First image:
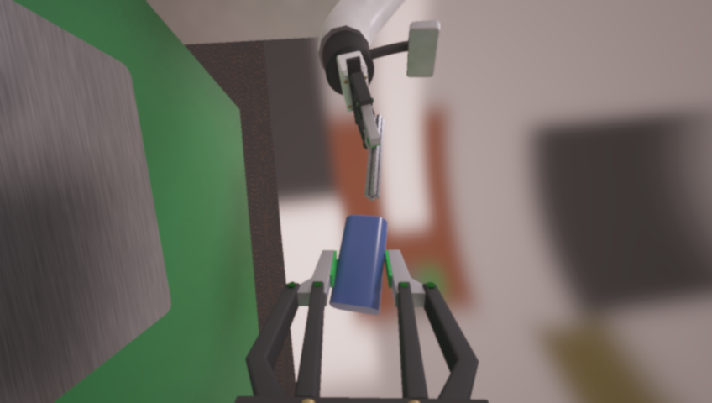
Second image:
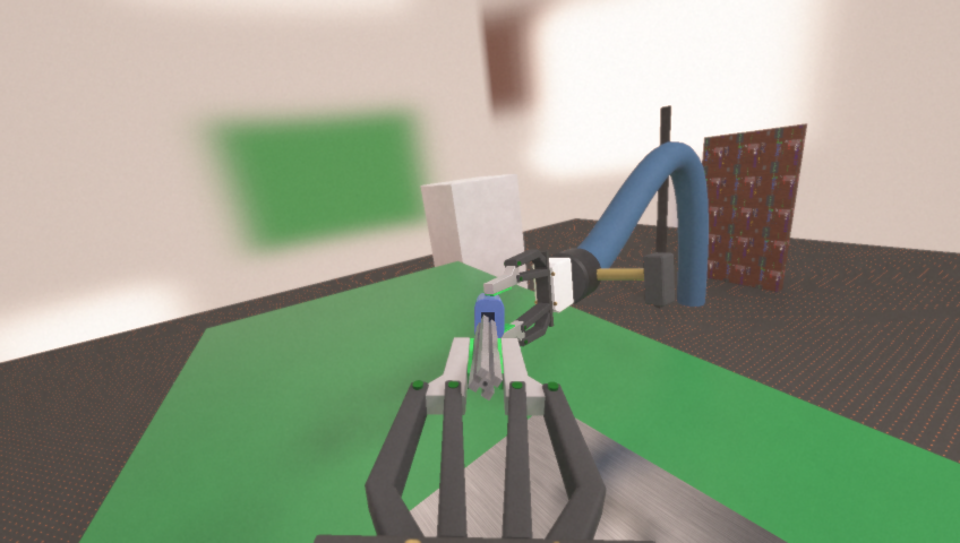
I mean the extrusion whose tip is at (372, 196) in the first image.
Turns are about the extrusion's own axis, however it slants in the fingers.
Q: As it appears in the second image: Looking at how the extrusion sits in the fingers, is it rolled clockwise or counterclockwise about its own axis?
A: Clockwise
